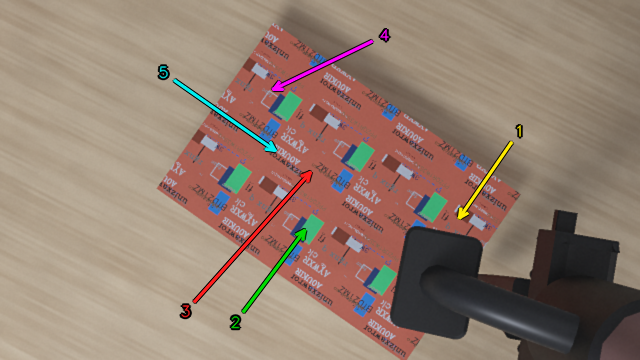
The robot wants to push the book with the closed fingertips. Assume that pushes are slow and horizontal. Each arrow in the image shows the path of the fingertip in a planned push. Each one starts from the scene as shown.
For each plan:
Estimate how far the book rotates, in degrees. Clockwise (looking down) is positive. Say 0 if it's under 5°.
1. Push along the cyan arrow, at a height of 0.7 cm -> 0
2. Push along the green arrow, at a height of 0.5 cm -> 0
